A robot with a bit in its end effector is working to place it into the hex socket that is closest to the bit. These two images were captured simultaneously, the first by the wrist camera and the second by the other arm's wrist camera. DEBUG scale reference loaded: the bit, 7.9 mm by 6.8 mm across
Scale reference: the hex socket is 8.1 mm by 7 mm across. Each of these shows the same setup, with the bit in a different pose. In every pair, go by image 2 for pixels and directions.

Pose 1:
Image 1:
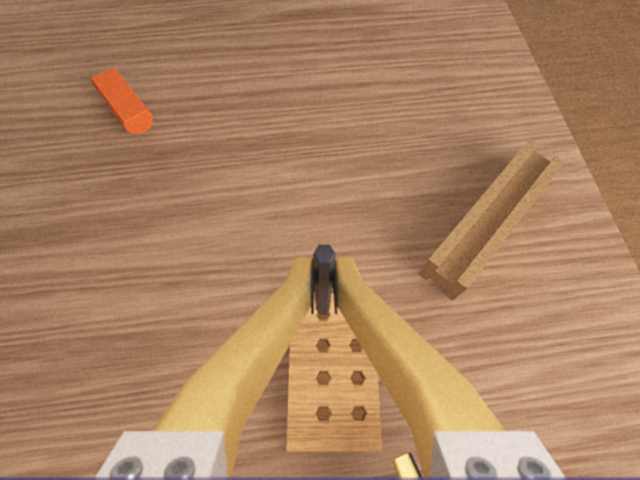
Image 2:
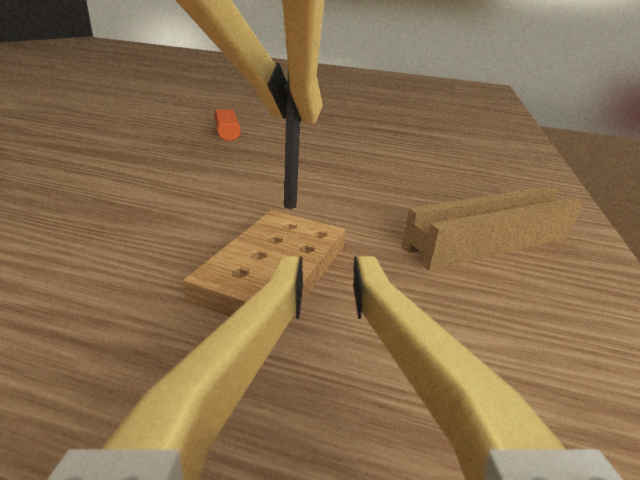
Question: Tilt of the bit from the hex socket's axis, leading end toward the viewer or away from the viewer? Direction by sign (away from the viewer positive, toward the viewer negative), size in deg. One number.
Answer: 0.0

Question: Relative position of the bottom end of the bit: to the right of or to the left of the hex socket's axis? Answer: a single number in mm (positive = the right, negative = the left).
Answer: 0.0

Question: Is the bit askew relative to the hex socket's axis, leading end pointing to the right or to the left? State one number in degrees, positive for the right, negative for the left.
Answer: 0.0

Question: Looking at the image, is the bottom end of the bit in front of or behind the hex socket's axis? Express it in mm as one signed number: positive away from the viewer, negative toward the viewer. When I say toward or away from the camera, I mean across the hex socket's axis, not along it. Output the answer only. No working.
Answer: 0.0
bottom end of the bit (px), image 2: (290, 206)
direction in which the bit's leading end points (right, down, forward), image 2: [-0.07, 0.86, 0.50]

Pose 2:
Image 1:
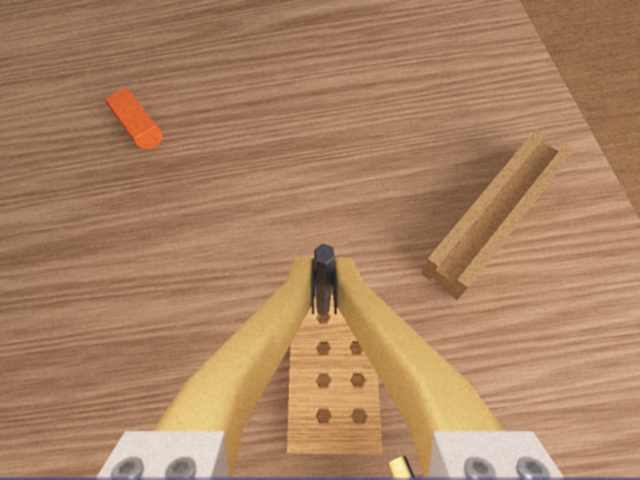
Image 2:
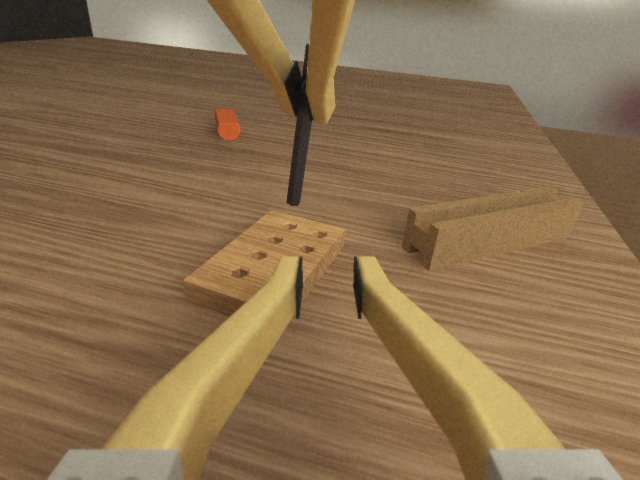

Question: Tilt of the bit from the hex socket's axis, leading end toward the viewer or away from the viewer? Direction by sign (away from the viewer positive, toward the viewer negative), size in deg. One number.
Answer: 2.7

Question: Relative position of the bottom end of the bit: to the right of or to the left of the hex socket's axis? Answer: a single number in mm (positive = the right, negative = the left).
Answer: 1.7

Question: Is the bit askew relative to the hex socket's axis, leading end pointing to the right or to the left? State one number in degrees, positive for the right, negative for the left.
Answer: -4.8

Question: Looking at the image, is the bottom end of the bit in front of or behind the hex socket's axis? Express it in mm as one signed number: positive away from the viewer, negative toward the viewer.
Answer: 0.4
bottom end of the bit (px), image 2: (293, 203)
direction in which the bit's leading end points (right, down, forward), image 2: [-0.16, 0.83, 0.53]

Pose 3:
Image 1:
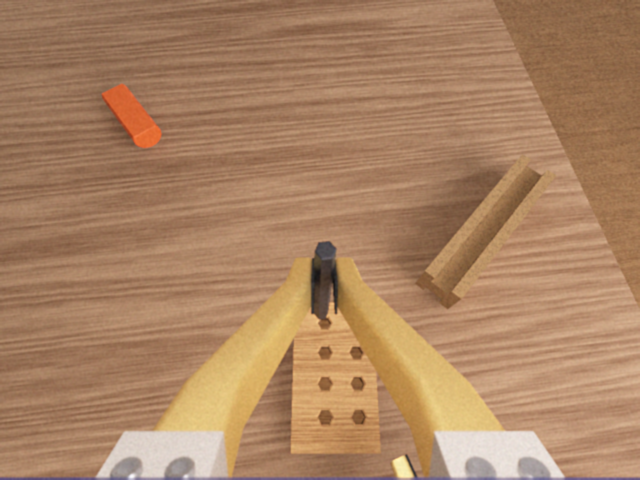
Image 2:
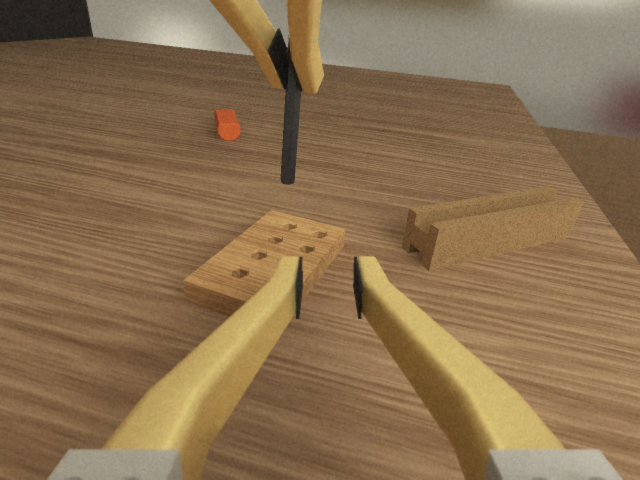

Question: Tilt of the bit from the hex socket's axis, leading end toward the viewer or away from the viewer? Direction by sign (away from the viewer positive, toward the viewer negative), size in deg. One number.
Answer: -1.9

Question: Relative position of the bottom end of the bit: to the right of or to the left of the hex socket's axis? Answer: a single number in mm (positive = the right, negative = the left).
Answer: -1.9

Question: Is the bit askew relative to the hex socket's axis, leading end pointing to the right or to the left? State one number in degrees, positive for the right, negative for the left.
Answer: -1.9

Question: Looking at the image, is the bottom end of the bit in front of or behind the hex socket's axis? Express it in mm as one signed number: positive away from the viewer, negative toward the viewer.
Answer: 0.8
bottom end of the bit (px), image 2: (287, 182)
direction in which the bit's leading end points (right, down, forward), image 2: [-0.10, 0.88, 0.47]

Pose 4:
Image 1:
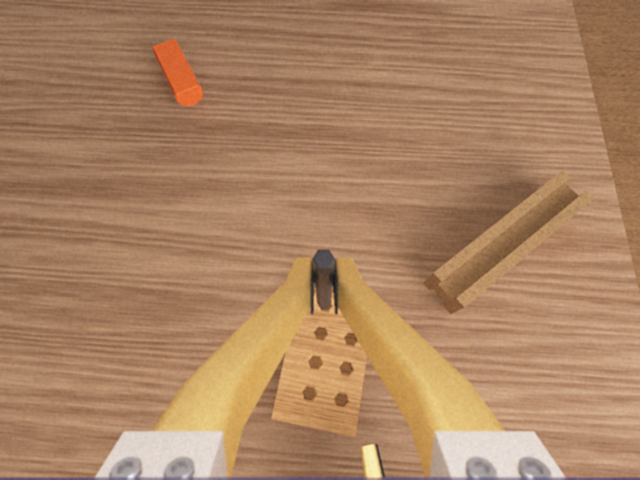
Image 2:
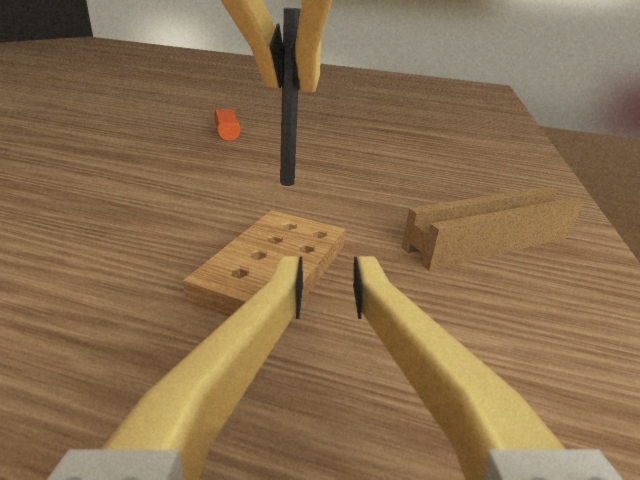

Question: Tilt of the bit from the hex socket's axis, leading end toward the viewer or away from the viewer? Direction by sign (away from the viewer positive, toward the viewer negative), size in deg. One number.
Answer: 0.0

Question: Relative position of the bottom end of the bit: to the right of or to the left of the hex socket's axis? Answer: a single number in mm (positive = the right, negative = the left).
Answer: -1.9

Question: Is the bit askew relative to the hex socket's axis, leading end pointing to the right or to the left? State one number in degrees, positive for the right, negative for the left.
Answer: 0.0

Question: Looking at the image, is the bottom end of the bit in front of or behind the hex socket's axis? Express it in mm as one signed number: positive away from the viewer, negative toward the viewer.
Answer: -3.7
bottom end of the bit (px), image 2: (287, 183)
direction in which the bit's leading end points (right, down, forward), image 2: [-0.07, 0.86, 0.50]
